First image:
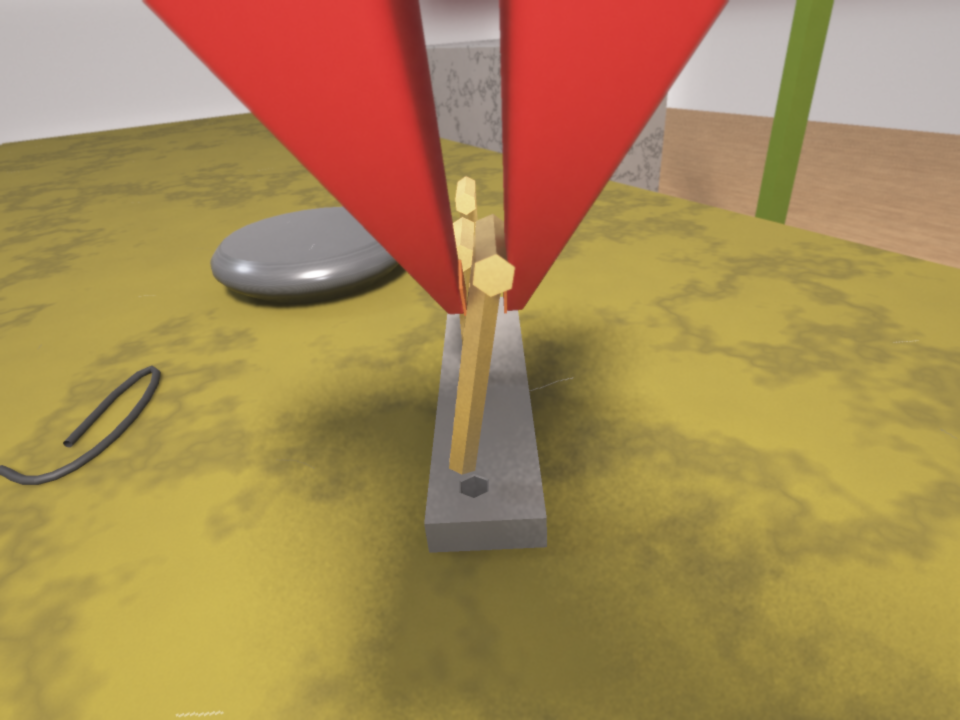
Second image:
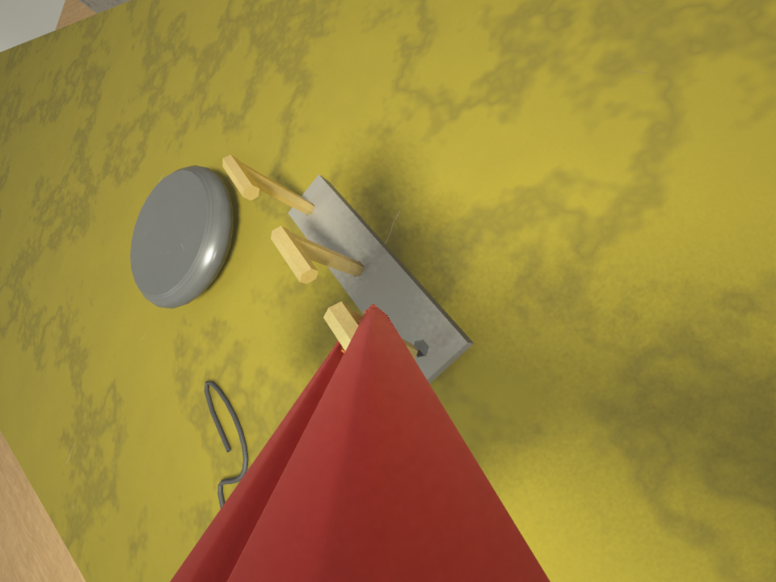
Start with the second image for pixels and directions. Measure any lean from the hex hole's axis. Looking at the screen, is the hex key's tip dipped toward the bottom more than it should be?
Yes
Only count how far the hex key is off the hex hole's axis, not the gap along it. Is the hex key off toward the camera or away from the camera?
away from the camera
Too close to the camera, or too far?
Too far.
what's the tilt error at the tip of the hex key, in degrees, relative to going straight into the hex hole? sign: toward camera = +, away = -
-7°
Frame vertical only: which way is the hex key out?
Toward the bottom
